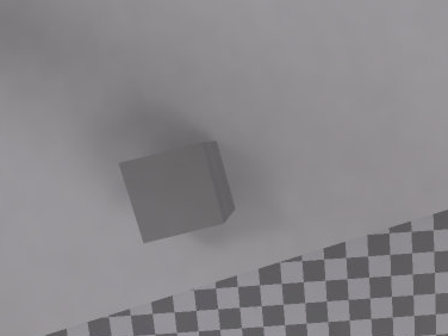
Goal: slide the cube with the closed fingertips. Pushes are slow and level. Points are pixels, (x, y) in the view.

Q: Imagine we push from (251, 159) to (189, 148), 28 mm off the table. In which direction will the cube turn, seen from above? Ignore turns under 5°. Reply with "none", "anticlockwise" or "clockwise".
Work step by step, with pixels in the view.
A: In the view, it goes mostly left.
The center of mass is at (182, 188).
The push's line passes above the center of mass.
Pushing left, above the center of mass, turns it counterclockwise.
Answer: anticlockwise
